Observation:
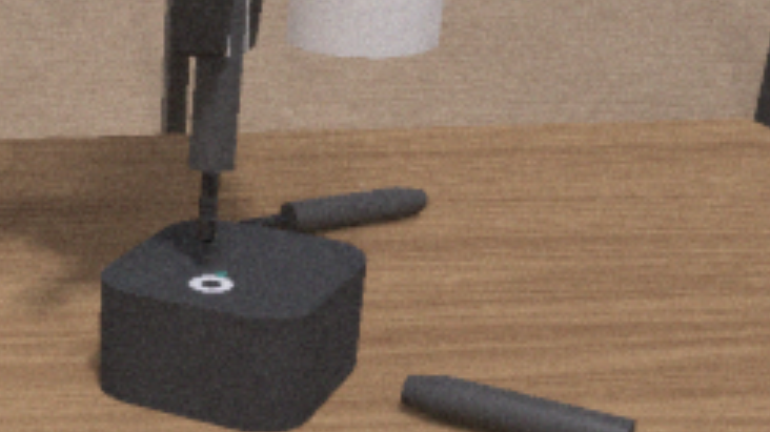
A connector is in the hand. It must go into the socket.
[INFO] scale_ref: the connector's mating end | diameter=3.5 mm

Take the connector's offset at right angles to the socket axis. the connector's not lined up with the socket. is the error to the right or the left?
to the left

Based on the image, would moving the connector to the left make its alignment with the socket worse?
Yes

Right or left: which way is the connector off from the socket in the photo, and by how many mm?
Left, 1 mm

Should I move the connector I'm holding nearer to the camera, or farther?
I should move it nearer.

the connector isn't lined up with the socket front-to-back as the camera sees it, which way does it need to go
forward, toward the camera

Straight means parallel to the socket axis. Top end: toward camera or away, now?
away

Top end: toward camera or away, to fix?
toward

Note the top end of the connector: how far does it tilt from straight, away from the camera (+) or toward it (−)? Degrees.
7°
